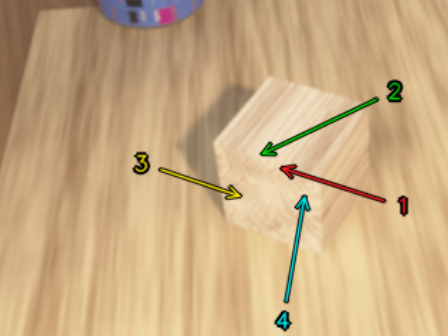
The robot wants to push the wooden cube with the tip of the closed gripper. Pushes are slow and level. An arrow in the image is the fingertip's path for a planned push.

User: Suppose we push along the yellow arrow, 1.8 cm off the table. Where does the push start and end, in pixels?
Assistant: From (160, 169) to (239, 196)

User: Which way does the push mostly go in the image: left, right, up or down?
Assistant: right

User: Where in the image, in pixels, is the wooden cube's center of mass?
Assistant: (296, 164)

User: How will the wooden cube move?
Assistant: It slides, and turns counterclockwise by about 25° (seen from above).
